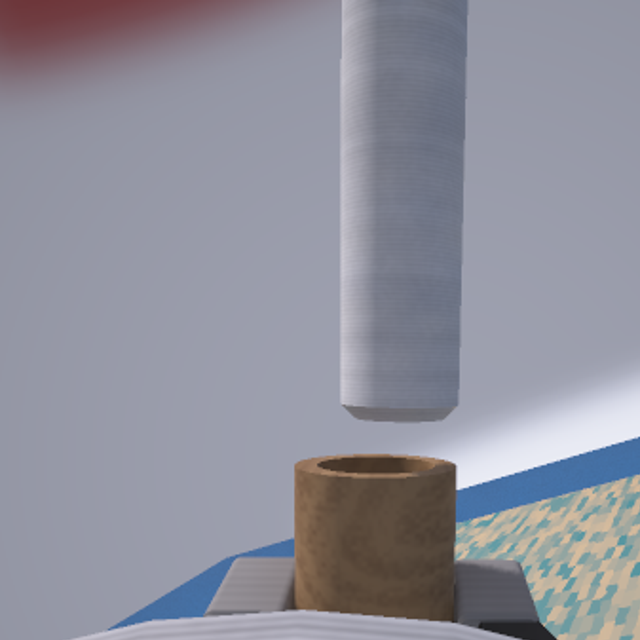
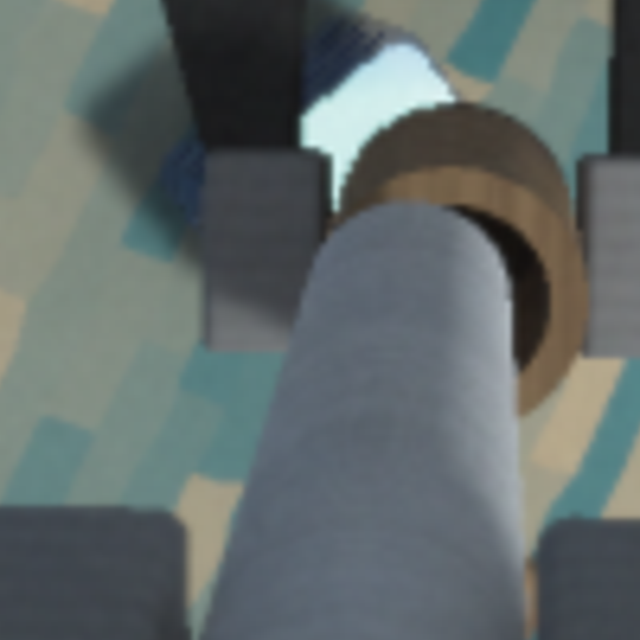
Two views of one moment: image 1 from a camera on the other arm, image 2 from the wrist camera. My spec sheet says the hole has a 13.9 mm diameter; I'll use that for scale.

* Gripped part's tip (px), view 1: (399, 418)
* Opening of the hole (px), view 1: (376, 464)
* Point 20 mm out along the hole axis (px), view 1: (377, 292)
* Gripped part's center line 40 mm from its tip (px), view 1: (404, 47)
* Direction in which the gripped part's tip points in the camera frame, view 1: [-0.02, 0.99, 0.13]
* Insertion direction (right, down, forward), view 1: [-0.02, 0.99, 0.13]
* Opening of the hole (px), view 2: (450, 303)
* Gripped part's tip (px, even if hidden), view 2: (409, 295)
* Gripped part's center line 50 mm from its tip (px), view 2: (378, 546)
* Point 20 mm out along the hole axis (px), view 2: (446, 380)
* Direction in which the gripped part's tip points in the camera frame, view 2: [-0.01, -0.17, 0.99]
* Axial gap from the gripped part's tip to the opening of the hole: 6 mm
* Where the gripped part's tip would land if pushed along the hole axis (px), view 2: (411, 275)
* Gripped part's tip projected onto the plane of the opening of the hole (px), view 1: (399, 467)
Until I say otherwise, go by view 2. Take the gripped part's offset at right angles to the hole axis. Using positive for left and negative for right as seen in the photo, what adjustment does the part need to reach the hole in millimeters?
-3 mm
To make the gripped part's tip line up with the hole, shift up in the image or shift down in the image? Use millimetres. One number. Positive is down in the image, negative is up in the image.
2
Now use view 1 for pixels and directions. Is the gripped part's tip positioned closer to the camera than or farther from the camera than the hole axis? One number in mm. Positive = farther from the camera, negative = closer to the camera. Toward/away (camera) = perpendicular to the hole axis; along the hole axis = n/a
-2
